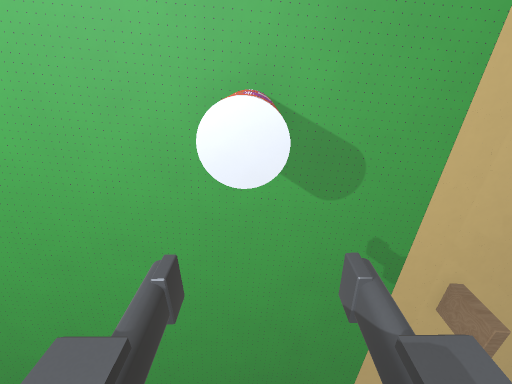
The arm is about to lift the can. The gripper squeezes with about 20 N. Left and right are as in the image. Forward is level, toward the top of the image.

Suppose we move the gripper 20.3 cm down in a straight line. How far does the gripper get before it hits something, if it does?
About 13.9 cm
